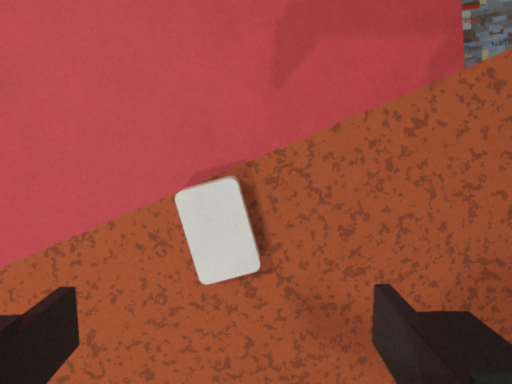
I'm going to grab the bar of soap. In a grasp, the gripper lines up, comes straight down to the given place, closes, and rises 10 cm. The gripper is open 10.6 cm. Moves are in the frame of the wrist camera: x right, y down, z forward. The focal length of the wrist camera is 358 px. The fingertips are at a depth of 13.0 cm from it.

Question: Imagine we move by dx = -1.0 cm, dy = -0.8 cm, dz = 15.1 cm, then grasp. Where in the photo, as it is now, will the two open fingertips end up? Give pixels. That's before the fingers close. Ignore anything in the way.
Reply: [161, 238] and [296, 237]

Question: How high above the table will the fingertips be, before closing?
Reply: 3.4 cm

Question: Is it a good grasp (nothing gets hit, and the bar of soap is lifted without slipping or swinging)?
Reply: No.
